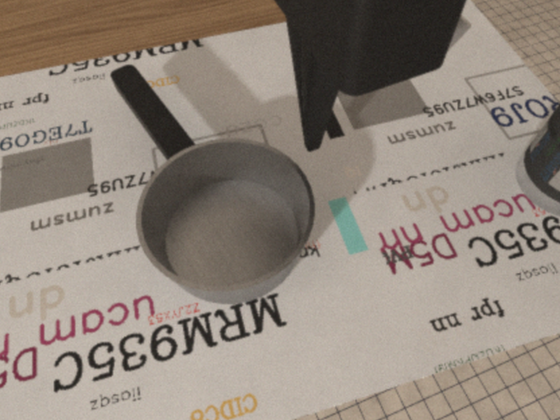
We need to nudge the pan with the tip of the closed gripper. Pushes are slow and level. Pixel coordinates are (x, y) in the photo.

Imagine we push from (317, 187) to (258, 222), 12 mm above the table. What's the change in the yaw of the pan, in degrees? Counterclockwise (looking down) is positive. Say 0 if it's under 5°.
-16

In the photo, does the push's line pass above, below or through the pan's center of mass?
Below it

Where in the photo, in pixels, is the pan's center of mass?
(223, 216)

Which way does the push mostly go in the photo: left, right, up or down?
left
